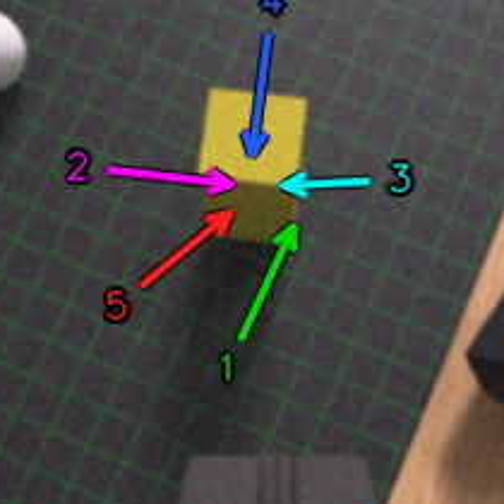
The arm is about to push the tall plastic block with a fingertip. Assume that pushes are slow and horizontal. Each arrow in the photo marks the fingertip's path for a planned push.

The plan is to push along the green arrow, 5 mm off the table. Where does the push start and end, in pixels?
From [241, 338] to [293, 227]

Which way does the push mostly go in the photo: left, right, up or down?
up

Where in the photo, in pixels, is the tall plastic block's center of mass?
[255, 174]

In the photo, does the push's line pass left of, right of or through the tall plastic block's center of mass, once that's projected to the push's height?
Right of it

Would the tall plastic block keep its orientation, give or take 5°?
No
